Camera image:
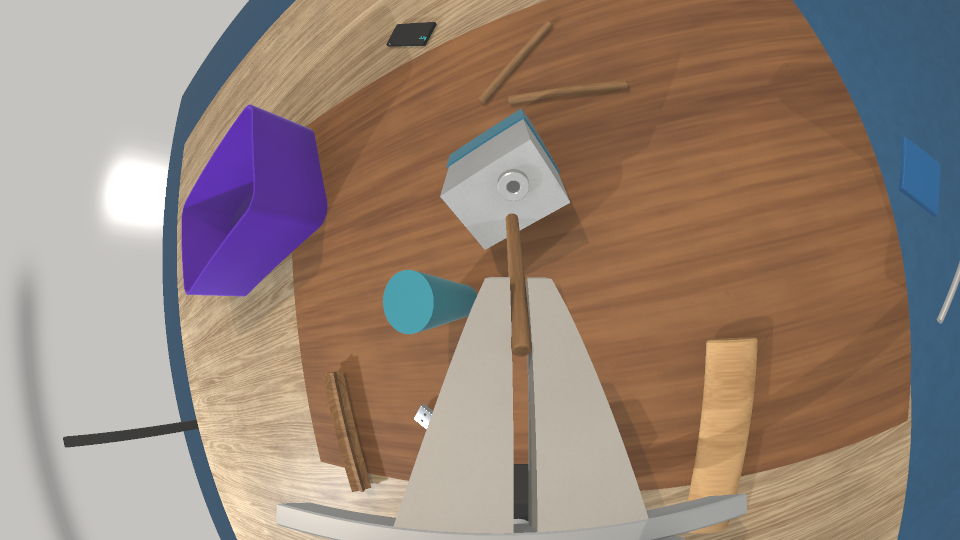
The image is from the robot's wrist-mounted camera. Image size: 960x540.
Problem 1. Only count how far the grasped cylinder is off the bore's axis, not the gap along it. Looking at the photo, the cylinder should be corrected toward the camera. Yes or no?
Yes
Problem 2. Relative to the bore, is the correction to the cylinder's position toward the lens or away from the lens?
Toward the lens
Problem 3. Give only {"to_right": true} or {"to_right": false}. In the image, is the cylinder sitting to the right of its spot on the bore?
{"to_right": false}
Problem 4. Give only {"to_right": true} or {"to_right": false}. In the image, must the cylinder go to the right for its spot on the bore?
{"to_right": true}
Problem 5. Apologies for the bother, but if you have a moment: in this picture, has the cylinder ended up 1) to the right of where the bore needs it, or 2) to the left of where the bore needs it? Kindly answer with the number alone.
2
